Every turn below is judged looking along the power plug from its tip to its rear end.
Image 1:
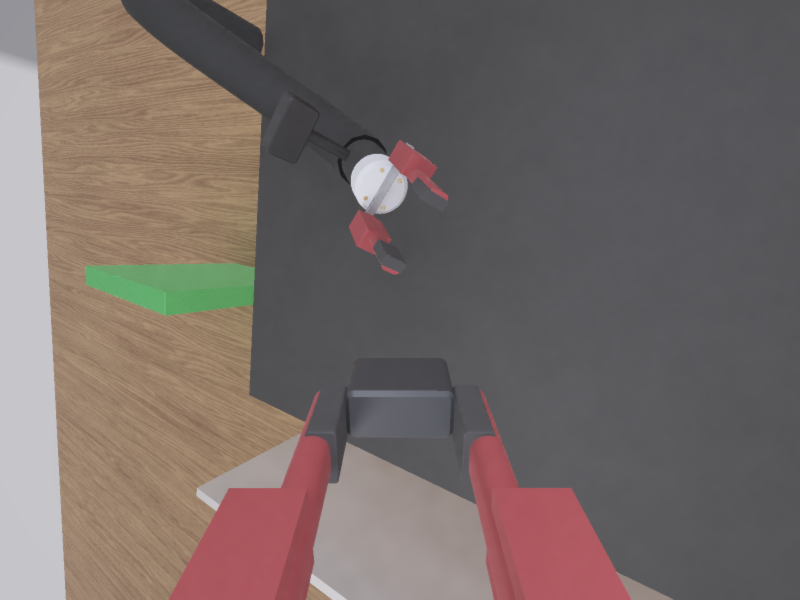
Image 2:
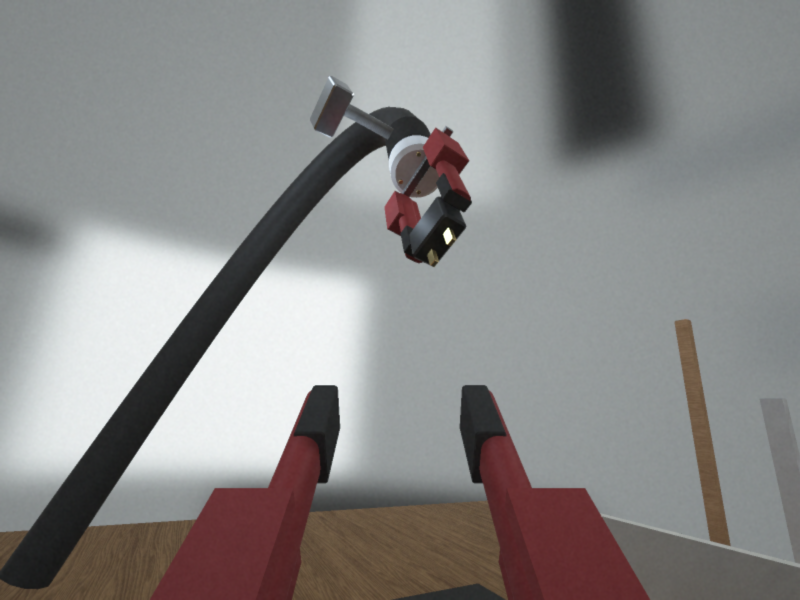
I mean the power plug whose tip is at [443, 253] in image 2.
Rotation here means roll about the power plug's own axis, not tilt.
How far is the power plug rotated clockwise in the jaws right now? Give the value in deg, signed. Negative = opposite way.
0
